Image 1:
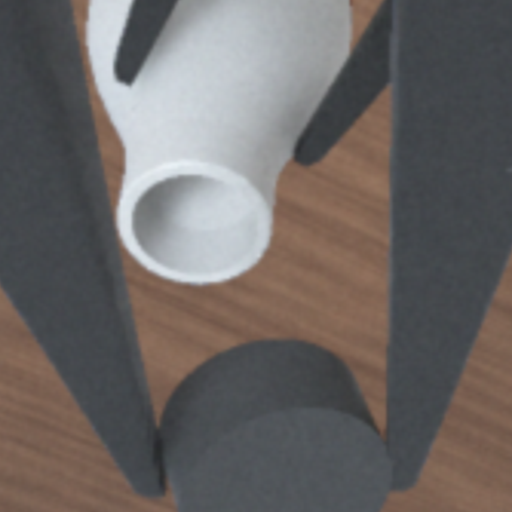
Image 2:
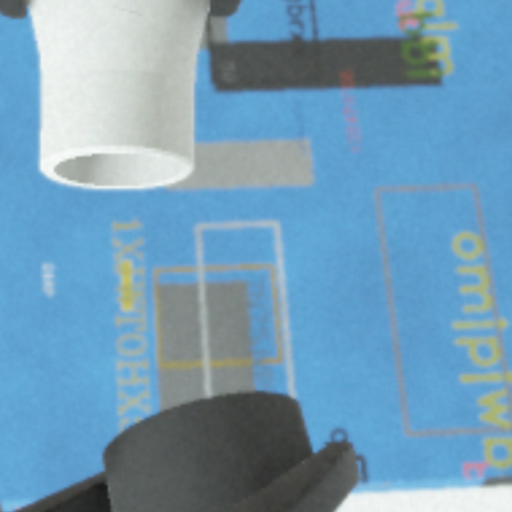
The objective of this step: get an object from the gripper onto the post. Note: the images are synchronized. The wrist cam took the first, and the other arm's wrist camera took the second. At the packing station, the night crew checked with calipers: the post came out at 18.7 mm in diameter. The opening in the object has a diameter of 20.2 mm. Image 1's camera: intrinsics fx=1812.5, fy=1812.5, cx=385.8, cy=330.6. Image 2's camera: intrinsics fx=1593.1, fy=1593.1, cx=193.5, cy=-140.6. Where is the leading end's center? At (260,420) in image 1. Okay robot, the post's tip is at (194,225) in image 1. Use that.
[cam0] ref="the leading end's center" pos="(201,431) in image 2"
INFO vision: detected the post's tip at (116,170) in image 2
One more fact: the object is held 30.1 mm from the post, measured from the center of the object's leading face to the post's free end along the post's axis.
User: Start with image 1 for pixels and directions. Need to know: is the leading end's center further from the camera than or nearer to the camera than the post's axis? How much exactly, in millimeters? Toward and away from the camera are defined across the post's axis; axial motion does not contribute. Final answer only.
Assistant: 2.4 mm further

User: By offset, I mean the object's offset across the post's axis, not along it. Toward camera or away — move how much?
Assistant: 2.4 mm toward the camera.

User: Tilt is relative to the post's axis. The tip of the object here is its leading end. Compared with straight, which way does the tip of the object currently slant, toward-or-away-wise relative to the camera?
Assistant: Away from the camera

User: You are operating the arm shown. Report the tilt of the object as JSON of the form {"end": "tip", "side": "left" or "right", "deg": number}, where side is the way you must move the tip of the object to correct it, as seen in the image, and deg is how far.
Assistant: {"end": "tip", "side": "right", "deg": 16}
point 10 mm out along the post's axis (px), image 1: (187,278)
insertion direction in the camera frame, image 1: [0.00, -0.66, 0.76]
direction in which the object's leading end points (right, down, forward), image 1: [-0.29, -0.59, 0.75]
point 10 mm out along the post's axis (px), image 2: (115,253)
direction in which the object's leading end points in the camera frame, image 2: [-0.23, -0.78, 0.58]
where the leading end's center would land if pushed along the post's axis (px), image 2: (199,167)
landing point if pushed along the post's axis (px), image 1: (273,249)

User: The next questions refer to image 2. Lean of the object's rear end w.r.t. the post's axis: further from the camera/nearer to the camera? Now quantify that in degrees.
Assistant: 11° nearer
